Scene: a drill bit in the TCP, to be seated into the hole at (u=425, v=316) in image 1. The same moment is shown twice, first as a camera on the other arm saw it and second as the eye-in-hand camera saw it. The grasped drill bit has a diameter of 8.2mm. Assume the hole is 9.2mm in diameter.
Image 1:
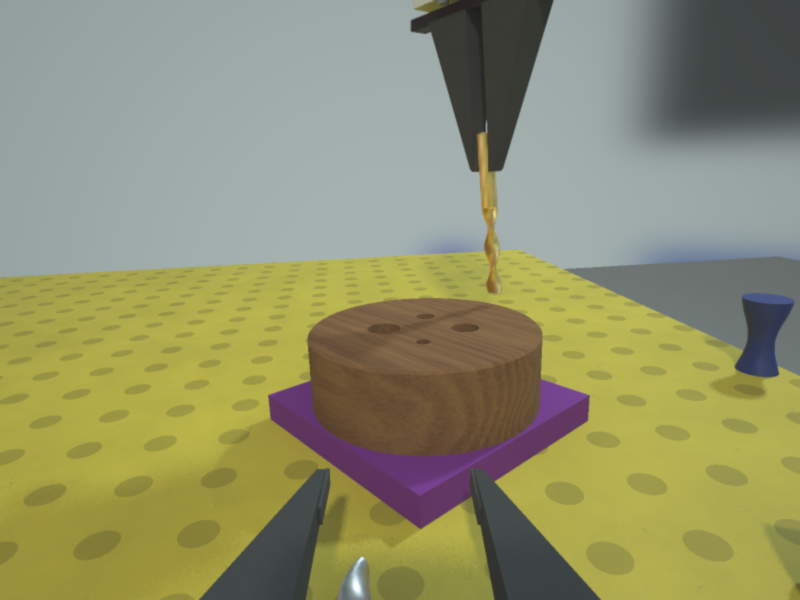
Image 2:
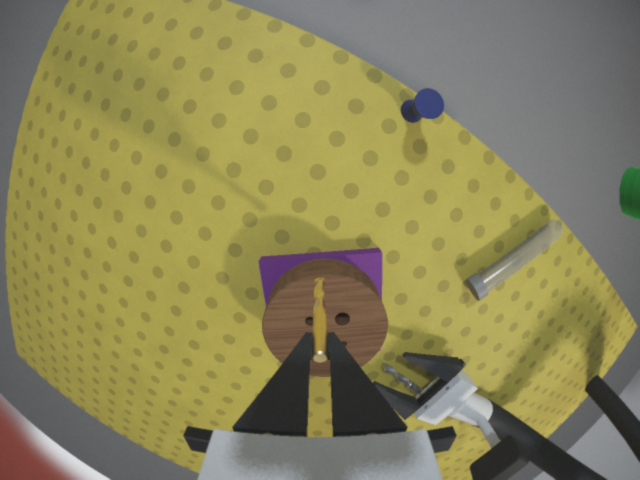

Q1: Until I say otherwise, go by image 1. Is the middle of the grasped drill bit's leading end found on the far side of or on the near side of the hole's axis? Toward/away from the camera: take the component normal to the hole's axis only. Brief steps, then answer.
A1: Image 1: leading end at [494, 292], hole at [425, 316]
Image 2: leading end at [319, 279], hole at [310, 321]
Let g be the gap along the axis, d the offset away from image 1's camera, and s the offset to the right in image 1
s ≈ 35.3 mm
In image 1 it looks 12.2 mm out along the axis: 0.96 g + 0.29 d - 0.02 s = 12.2
In image 2 it looks 5.7 mm across the axis (right is positive): -0.76 d + 0.65 s = 5.7
Solving: g = 6.6 mm, d = 22.7 mm
So: far side
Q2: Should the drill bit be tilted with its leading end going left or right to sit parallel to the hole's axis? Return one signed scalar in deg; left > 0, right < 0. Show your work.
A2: Leading end at [494, 292]
50 mm back along its center line: [488, 196]
If it were straight, that would be at [496, 195]
The difference has a component of 7.5 px left
At about 2.02 px/mm, that's 7.5 / 2.02 = 3.7 mm
Its tail end leans asin(3.7 / 50) = 4° that way, so its leading end points right
So: +4
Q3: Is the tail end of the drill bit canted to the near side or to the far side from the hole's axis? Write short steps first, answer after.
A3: If it were straight, the drill bit would be seen about 76° from end-on
It's seen about 72° from end-on
Its tail end leans 76 - 72 = 4° to the near side, so its leading end points to the far side
So: near side
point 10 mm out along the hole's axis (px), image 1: [424, 297]
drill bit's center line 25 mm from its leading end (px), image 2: [319, 298]
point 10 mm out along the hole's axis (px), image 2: [310, 328]
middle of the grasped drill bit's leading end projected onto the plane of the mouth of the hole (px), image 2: [319, 275]
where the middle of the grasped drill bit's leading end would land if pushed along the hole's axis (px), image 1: [494, 304]
